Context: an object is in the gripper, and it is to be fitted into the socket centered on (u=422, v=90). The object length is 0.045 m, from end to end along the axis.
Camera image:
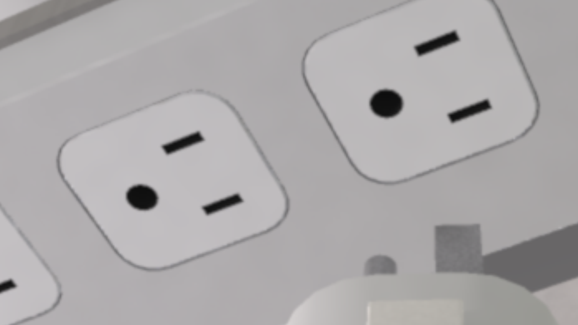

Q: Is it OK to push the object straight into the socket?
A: Not yet. Roll the object 22 deg counterclockwise, as seen from its back end. Shift the object 0.8 mm right and 15.1 mm to the near side. Then guide it straight in.
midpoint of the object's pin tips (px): (422, 265)
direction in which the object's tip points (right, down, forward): [0.01, -0.54, 0.84]
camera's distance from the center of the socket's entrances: 18.8 cm
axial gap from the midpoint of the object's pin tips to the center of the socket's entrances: 23.2 mm
